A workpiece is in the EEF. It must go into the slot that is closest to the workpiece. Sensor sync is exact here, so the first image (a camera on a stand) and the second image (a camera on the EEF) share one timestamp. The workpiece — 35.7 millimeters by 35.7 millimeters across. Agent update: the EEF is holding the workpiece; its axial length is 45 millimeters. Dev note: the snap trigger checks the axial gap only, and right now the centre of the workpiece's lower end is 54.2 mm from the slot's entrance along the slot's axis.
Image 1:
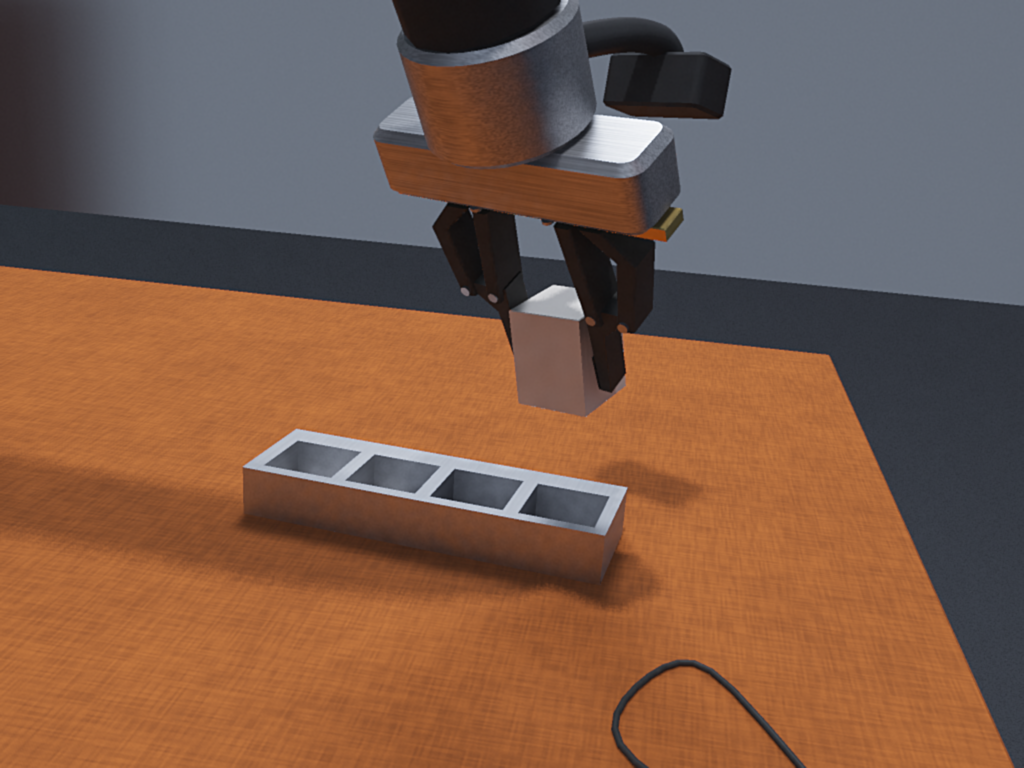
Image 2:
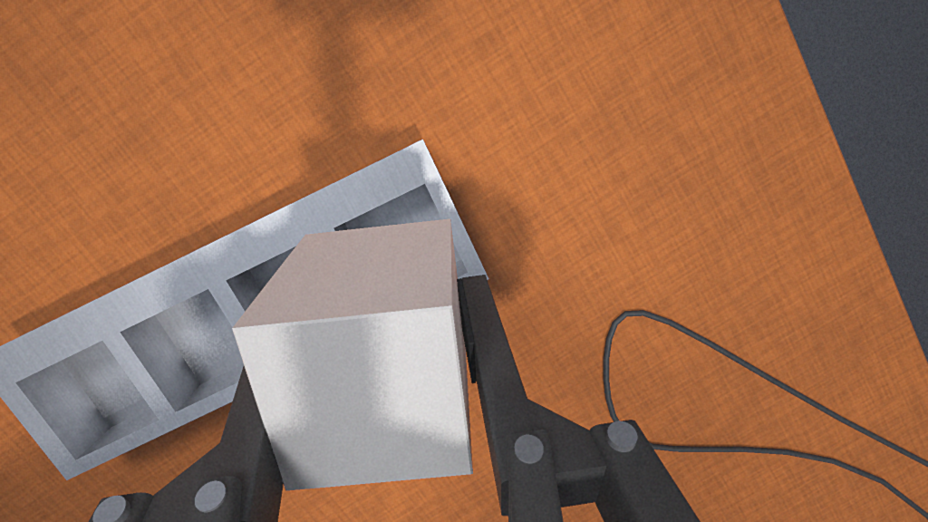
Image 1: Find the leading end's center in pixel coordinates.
(572, 395)

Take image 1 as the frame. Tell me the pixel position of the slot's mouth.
(565, 504)

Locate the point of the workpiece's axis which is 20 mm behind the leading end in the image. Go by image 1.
(569, 354)

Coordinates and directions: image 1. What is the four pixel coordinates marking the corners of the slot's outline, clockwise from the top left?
(537, 483), (610, 496), (594, 527), (517, 513)

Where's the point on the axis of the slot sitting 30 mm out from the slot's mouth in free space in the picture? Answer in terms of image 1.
(570, 445)

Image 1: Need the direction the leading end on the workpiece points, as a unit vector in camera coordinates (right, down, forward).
[0.10, 0.91, 0.40]

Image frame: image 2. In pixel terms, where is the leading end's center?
(389, 291)

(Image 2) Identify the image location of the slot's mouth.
(402, 250)

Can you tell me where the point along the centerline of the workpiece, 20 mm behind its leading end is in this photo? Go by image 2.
(379, 331)

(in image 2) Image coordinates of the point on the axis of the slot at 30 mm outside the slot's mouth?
(399, 270)

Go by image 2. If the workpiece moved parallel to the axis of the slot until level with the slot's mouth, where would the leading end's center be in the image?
(397, 249)

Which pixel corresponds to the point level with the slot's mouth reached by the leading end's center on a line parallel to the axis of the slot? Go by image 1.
(562, 503)

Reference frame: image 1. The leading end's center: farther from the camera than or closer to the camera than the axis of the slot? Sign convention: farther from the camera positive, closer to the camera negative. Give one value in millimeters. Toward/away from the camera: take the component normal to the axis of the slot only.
1.5

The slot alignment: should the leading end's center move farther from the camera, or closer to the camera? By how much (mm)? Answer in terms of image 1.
1.5 mm closer

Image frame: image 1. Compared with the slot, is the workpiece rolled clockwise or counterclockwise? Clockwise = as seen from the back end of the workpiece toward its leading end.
Clockwise

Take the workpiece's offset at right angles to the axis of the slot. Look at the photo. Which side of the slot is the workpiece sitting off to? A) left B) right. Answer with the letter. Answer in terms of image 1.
A

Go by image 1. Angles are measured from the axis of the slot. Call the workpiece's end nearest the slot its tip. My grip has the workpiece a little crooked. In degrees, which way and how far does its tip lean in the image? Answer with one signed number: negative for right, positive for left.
-9°

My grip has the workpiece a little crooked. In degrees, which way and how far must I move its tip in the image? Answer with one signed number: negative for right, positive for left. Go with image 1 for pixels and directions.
9°

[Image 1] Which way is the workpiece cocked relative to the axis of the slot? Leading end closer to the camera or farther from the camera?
Farther

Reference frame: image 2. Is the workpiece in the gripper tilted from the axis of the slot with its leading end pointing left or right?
Right
